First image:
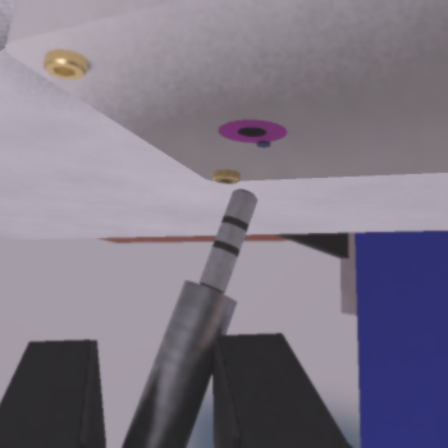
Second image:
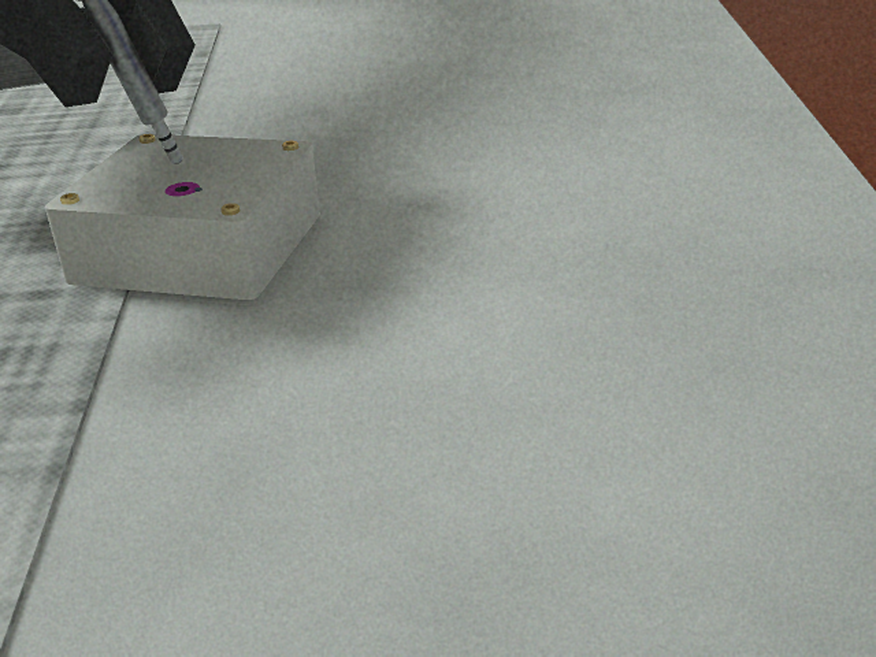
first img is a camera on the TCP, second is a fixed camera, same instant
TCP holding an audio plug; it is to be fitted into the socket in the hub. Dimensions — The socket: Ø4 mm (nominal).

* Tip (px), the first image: (246, 192)
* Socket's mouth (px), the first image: (252, 131)
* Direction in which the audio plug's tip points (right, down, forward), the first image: [0.39, -0.87, 0.28]
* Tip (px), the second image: (178, 161)
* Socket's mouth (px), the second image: (182, 189)
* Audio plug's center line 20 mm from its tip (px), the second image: (144, 96)
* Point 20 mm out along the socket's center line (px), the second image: (168, 118)
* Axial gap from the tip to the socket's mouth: 8.4 mm
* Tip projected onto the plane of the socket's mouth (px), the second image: (183, 190)
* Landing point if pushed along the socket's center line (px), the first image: (248, 134)
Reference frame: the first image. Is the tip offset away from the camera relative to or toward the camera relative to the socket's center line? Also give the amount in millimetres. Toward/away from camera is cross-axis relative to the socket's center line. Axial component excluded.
Away, 1.1 mm
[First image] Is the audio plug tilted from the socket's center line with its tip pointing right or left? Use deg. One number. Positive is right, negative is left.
+17
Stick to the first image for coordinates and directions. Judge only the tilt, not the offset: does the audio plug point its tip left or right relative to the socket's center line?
Right
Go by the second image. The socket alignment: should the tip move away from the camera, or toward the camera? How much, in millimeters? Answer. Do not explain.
Away, 1.1 mm
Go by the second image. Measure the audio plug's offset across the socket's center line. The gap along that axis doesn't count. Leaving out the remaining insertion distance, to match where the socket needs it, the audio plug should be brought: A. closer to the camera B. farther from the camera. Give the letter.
B
